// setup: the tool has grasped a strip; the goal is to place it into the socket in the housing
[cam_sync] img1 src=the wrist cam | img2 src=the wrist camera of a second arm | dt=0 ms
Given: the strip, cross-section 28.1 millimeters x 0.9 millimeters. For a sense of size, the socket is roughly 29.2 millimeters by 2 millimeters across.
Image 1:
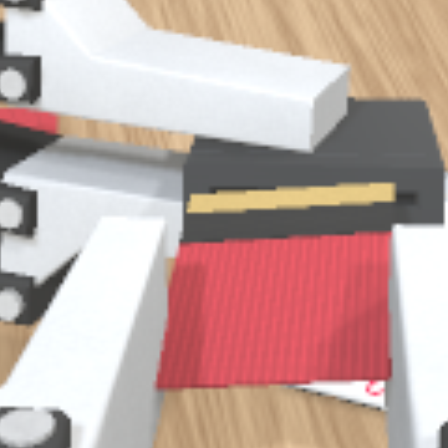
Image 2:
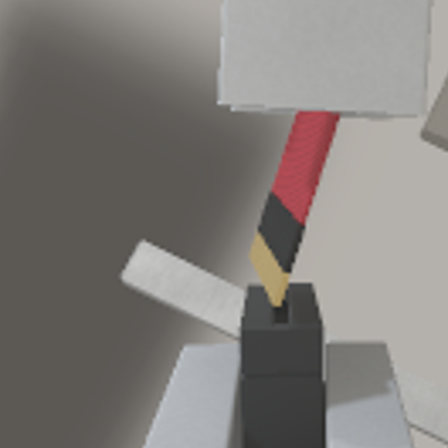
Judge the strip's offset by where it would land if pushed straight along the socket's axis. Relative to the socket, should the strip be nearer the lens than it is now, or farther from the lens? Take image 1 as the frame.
Farther
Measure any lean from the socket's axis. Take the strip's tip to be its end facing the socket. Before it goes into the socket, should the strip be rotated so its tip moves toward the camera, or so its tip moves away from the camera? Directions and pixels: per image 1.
It should be rotated so its tip moves away from the camera.
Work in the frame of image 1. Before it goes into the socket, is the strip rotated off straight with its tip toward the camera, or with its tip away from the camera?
It's rotated with its tip toward the camera.
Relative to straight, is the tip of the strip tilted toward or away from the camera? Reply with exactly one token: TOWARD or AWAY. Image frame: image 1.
TOWARD
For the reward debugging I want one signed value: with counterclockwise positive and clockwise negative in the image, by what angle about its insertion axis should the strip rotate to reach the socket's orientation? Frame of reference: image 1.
-8°
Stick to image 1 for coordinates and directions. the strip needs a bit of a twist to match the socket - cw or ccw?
cw
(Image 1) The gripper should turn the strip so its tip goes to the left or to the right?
So the tip goes to the left.
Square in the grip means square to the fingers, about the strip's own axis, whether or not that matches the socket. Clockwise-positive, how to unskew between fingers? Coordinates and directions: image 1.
+8°
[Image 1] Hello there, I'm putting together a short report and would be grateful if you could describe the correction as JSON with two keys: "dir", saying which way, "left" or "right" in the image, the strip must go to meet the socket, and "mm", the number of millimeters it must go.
{"dir": "right", "mm": 3.2}
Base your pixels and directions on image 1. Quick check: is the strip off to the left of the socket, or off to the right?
It's off to the left.
